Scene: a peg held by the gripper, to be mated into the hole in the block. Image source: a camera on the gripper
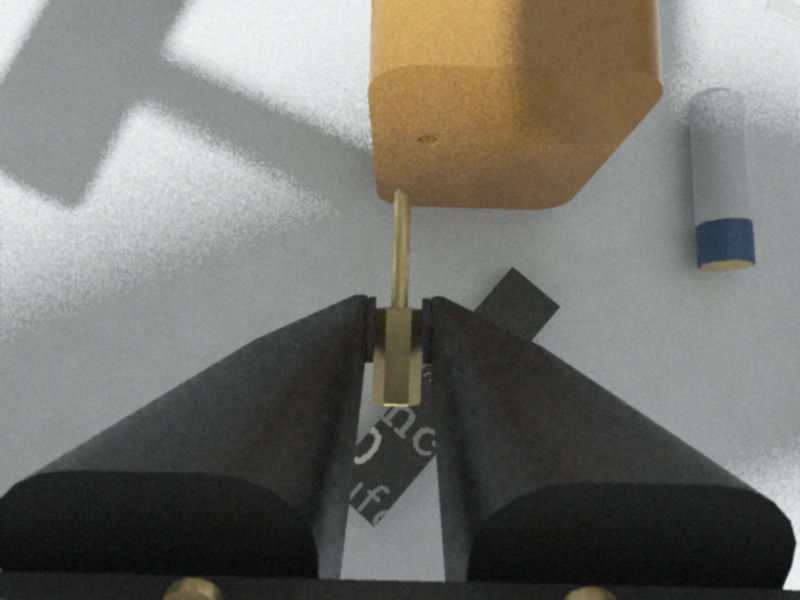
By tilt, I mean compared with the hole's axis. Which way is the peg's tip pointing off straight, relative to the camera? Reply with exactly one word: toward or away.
toward

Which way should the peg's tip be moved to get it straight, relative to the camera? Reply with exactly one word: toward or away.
away

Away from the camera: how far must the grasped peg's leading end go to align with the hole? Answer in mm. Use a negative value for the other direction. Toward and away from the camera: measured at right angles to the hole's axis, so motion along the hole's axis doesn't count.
-7.7

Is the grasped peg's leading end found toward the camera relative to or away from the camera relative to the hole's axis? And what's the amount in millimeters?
7.7 mm away

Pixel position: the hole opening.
(427, 141)

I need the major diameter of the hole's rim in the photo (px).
20

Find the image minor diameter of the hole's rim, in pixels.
9

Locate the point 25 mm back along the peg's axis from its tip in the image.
(399, 294)

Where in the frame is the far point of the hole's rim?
(427, 145)

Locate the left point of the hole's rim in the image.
(417, 140)

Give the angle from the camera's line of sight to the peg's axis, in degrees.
74.2

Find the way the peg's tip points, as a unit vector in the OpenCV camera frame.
[0.03, -1.00, 0.06]

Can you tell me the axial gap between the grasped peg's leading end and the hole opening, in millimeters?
8.1

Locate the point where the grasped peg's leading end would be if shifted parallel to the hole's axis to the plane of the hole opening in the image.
(404, 155)
